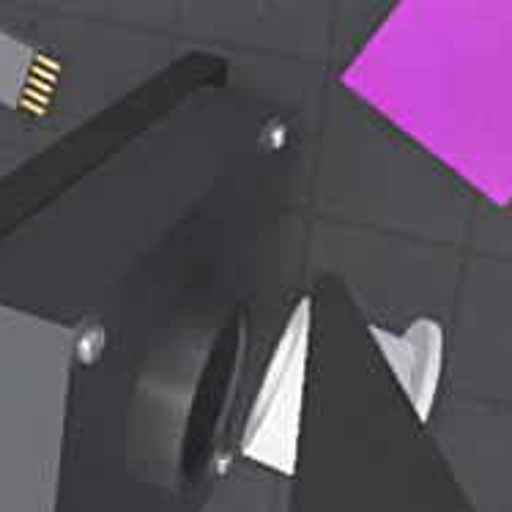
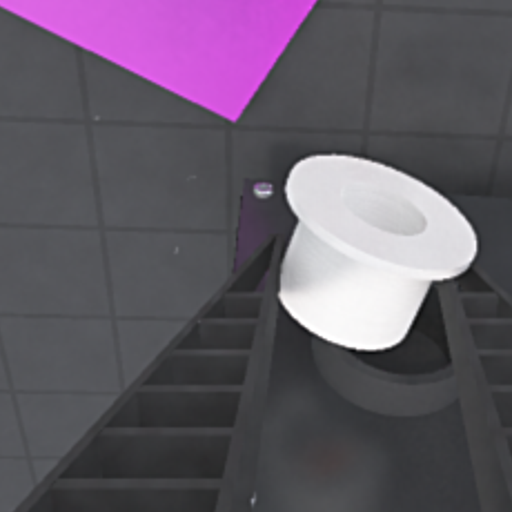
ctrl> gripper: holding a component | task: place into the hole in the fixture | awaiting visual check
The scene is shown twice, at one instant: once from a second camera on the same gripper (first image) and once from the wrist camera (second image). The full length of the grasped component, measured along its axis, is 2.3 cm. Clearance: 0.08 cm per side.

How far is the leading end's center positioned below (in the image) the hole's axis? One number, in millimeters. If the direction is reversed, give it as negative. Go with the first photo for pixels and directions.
-6.8
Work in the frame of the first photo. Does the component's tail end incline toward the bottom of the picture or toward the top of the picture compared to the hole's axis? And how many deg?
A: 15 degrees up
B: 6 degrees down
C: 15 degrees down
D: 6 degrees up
B
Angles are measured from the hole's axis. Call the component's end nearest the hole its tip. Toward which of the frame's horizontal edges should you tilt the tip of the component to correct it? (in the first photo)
Toward the bottom edge
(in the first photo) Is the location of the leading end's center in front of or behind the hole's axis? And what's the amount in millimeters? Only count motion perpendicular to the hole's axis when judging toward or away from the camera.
in front, 14.7 mm
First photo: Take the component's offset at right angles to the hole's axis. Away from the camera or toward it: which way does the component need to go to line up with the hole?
away
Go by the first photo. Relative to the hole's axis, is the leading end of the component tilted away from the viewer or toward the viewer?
toward
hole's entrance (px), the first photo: (216, 395)
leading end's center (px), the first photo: (275, 373)
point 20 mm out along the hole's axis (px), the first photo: (317, 428)
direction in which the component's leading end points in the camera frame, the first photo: [-0.91, -0.41, 0.00]
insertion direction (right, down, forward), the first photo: [-0.94, -0.24, 0.23]
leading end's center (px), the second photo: (343, 300)
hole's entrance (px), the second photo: (399, 317)
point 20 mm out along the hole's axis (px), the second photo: (415, 249)
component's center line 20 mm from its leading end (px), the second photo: (379, 219)
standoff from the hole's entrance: 11.8 mm
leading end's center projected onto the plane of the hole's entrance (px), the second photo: (336, 340)
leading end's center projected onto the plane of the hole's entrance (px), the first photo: (212, 352)
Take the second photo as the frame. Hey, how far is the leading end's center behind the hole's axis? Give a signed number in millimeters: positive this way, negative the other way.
-10.5
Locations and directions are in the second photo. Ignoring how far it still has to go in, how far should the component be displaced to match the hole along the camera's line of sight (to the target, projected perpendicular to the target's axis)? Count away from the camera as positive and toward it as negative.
+10.5 mm
